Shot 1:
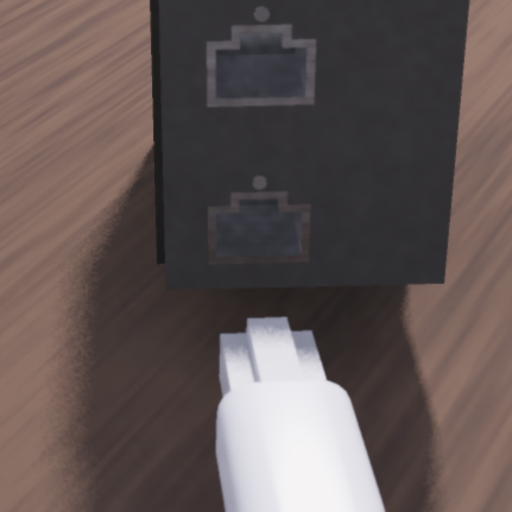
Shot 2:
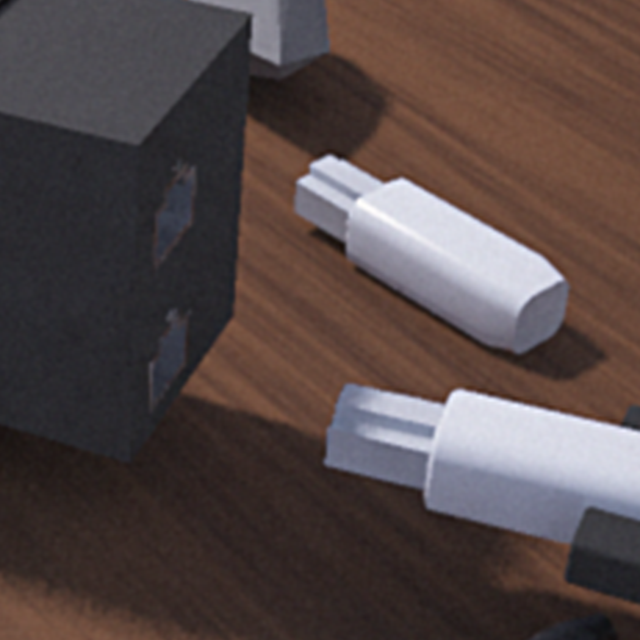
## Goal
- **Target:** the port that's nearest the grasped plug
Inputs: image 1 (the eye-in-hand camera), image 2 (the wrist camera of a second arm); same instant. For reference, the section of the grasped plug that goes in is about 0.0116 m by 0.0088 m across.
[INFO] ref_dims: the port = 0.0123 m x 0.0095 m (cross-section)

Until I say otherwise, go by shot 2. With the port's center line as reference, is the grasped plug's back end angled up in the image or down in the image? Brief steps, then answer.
Tip at (336, 423)
30 mm back along its center line: (543, 473)
If it were straight, that would be at (540, 481)
The difference has a component of 8.5 px up in the image
At about 7.17 px/mm, that's 8.5 / 7.17 = 1.2 mm
Its back end leans asin(1.2 / 30) = 2° that way, so its tip points down in the image
=> up
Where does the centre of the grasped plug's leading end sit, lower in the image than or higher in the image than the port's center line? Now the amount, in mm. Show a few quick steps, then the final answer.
Tip at (336, 423), port at (168, 362)
Gap along the axis ≈ 27.0 mm
Pushed straight in, it lands at (165, 374)
Its miss has a component of 12.6 px down in the image
Scale that way ≈ 6.72 px/mm
Offset = 12.6 / 6.72 = 1.9 mm
=> 1.9 mm lower
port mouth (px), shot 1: (258, 234)
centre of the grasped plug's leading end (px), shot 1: (264, 352)
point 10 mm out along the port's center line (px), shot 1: (263, 271)
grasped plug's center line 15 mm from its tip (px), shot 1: (282, 426)
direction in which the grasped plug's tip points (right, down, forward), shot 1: [-0.06, -0.47, 0.88]
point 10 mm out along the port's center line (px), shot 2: (231, 380)
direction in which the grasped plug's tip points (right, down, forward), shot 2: [-0.93, -0.23, 0.30]
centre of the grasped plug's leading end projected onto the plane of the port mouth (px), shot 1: (251, 243)
